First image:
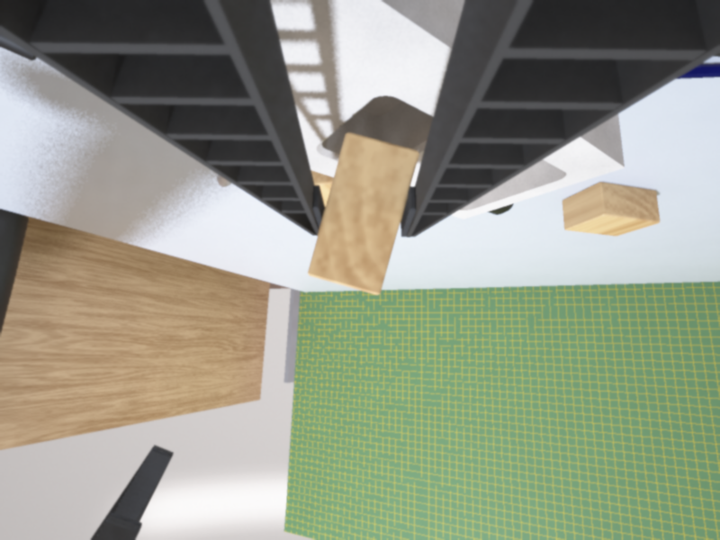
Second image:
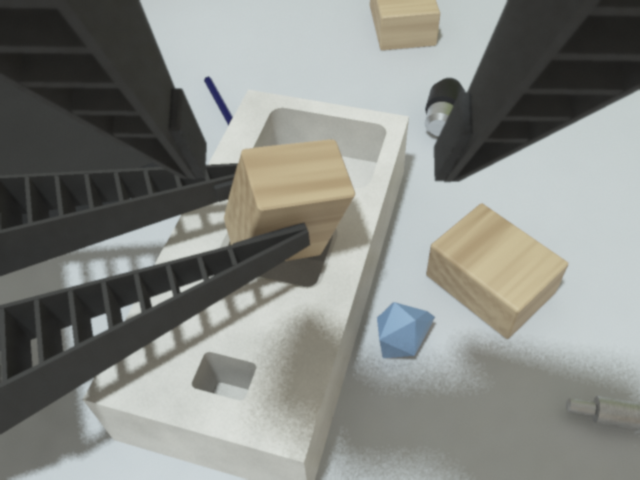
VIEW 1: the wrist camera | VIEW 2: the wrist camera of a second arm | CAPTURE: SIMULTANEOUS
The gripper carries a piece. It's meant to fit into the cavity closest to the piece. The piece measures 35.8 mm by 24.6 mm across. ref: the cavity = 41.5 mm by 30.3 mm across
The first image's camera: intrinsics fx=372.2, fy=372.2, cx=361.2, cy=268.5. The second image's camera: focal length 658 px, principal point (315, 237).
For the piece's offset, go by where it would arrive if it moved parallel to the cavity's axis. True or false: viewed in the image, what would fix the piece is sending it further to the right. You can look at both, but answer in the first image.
False
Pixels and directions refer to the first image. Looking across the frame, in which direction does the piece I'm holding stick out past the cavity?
To the right.
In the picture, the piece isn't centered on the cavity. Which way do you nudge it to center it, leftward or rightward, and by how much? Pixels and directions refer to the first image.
Leftward, 1 mm
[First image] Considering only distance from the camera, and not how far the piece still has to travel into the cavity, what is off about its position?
It is too close to the camera
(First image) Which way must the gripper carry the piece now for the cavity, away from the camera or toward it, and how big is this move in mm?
Away from the camera, 1 mm.
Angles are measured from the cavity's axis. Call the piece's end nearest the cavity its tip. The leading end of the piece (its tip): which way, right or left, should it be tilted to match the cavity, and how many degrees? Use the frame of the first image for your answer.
Left, 14°
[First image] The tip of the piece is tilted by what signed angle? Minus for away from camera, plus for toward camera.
+13°
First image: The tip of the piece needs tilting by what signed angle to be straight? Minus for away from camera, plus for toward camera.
-13°
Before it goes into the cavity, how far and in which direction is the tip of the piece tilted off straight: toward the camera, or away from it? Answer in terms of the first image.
13° toward the camera
